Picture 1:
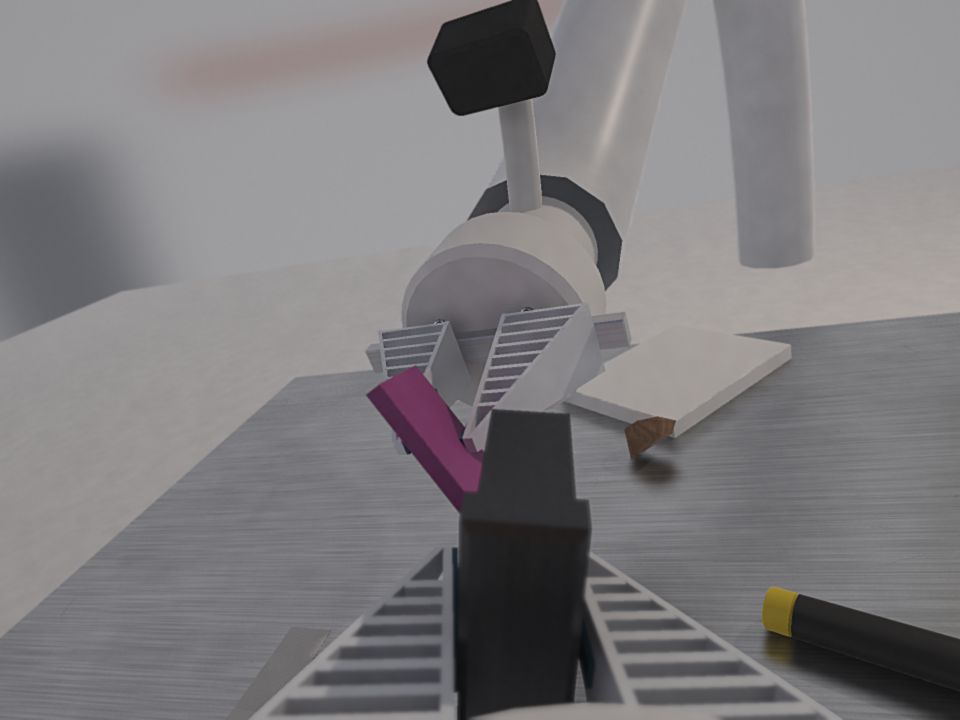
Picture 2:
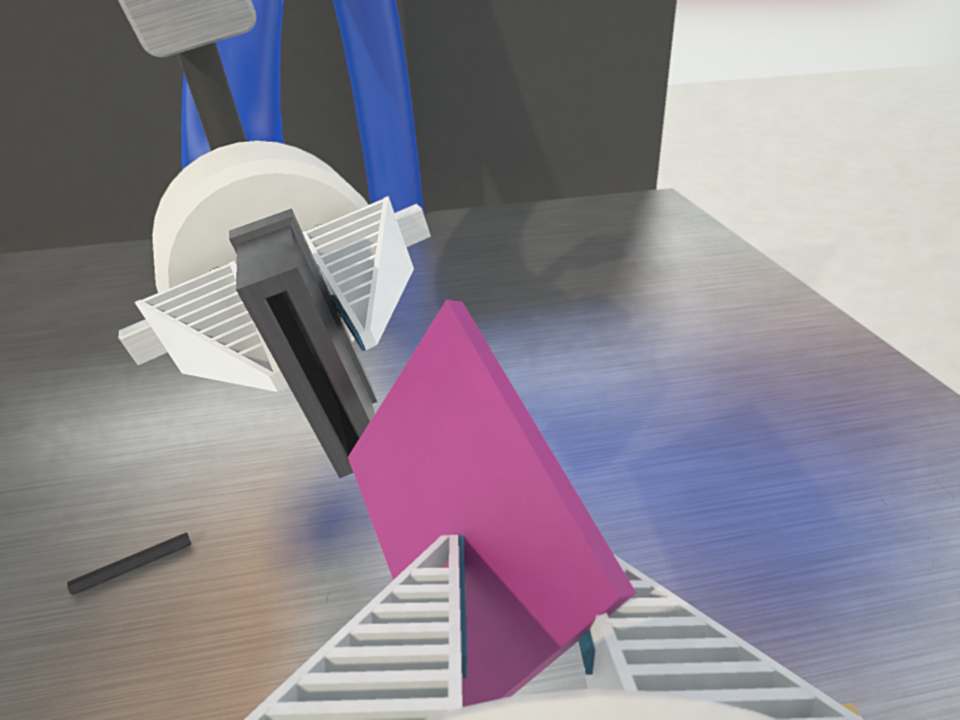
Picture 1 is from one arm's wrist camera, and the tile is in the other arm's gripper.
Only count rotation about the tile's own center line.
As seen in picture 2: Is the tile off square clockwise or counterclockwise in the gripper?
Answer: Clockwise
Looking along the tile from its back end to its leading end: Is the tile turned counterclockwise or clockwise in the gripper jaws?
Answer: Clockwise
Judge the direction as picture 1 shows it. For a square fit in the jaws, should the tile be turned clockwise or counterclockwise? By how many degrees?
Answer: Clockwise, 31°
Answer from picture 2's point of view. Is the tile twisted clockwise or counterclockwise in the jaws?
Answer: Clockwise
